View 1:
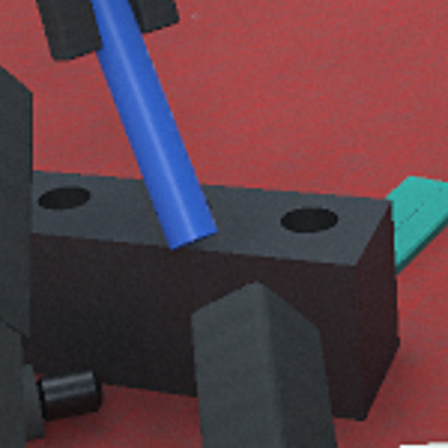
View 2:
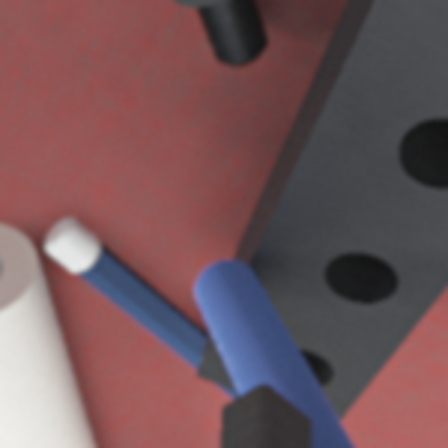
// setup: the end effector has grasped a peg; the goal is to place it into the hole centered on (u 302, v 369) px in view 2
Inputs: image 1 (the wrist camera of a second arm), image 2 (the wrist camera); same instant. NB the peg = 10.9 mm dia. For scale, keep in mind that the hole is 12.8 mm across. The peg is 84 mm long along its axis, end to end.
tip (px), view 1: (194, 241)
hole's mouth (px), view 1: (309, 220)
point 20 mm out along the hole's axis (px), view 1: (303, 136)
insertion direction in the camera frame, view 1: [0.10, 0.94, 0.33]
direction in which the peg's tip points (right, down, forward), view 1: [0.35, 0.91, -0.20]
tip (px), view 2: (225, 287)
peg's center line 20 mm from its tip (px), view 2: (257, 349)
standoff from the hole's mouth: 3 mm
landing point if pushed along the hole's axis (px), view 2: (230, 274)
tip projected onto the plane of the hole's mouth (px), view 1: (195, 254)
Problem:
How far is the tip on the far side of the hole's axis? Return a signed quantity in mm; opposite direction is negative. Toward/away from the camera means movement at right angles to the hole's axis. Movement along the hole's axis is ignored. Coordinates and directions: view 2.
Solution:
-22
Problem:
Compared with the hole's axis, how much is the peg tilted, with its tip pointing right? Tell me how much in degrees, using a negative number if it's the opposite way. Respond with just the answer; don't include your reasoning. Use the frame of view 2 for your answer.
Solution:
-24
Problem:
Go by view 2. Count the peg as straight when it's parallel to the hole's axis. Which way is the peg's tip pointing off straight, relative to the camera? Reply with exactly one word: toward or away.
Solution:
away
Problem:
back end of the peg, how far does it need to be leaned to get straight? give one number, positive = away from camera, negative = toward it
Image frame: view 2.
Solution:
+25°
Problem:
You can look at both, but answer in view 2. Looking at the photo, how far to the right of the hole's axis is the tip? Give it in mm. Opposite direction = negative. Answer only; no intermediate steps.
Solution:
-17
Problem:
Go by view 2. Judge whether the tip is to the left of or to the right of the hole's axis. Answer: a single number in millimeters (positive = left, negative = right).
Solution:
17
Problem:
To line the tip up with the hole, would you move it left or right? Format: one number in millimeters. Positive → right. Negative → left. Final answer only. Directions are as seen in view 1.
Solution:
25
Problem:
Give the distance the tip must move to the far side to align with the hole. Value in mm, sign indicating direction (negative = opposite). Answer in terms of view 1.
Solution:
12
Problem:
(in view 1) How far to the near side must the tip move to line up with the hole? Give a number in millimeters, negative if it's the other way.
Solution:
-12
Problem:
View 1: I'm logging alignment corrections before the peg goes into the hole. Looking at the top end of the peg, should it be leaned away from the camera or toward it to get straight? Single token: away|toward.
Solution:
toward
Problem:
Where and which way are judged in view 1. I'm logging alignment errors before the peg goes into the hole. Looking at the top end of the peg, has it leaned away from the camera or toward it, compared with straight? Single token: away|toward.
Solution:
away
